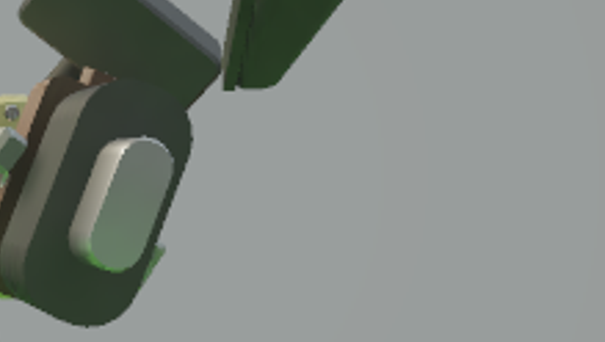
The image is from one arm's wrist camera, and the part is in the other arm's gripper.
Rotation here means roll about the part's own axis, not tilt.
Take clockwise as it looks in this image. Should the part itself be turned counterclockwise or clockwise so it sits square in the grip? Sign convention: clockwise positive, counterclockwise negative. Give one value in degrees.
14.9
